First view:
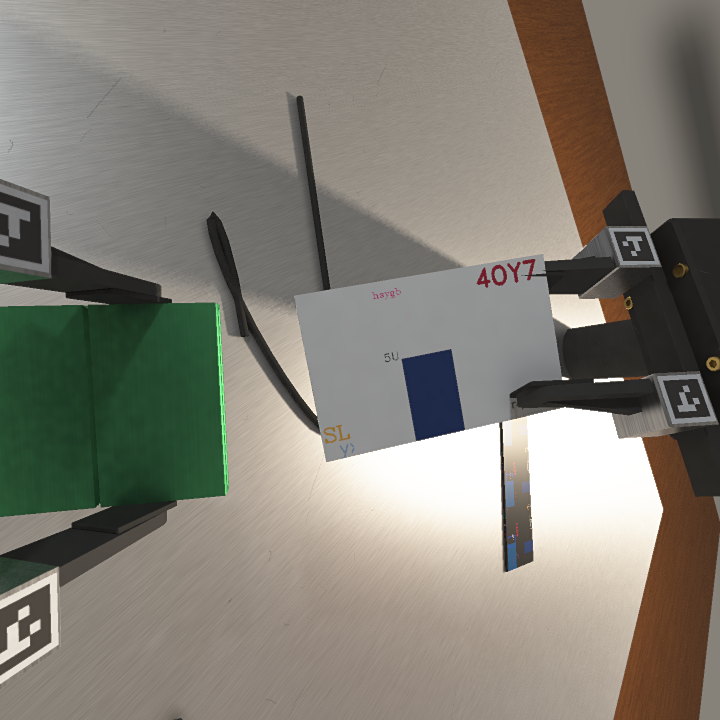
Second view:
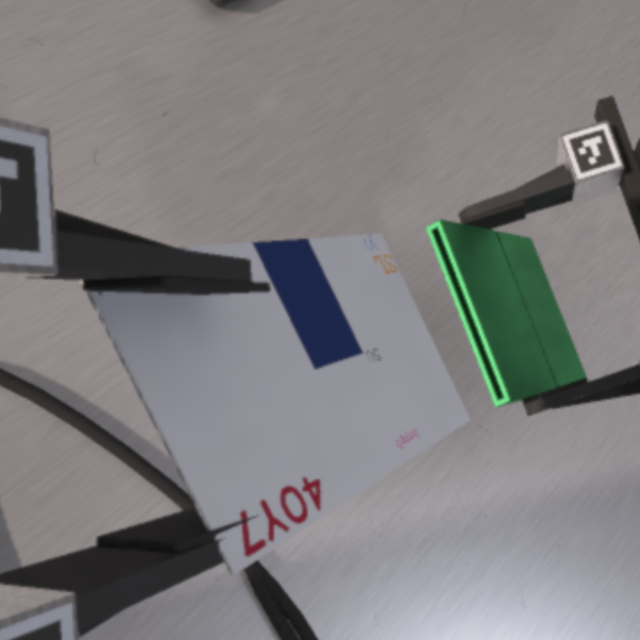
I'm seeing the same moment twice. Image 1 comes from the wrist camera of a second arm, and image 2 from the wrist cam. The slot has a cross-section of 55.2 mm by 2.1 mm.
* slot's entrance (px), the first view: (223, 398)
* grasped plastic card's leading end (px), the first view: (310, 380)
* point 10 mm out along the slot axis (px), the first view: (256, 396)
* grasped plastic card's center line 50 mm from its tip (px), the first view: (457, 350)
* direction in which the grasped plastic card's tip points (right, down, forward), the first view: [-0.97, 0.19, -0.15]
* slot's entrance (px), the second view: (467, 313)
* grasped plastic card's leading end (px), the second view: (425, 328)
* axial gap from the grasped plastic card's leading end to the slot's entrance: 26.9 mm
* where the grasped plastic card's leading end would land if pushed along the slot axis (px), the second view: (475, 325)
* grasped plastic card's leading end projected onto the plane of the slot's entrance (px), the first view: (222, 384)

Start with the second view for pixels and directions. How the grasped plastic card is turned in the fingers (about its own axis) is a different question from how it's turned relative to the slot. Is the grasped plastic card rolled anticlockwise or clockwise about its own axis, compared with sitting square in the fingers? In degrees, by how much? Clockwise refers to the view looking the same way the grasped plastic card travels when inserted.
anticlockwise, 22°

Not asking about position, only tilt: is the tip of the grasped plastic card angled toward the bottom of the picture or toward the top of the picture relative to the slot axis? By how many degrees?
up, 8°

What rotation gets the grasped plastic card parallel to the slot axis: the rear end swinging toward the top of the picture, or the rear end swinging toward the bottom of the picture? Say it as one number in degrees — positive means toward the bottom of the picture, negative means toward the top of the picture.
-8

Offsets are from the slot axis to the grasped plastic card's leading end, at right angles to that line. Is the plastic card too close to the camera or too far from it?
Too close

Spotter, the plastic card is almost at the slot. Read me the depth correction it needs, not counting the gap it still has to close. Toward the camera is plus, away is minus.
-2.7 mm

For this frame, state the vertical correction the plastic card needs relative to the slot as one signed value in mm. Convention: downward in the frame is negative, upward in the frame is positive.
+3.8 mm

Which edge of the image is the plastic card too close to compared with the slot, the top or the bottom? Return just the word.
bottom

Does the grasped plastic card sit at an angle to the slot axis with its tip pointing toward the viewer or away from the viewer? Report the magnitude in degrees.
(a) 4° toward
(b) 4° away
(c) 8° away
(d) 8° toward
b

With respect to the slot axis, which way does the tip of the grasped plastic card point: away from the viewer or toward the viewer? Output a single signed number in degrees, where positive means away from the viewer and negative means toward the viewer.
4

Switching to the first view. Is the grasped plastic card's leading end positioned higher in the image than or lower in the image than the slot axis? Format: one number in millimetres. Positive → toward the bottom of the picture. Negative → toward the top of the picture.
-4.4
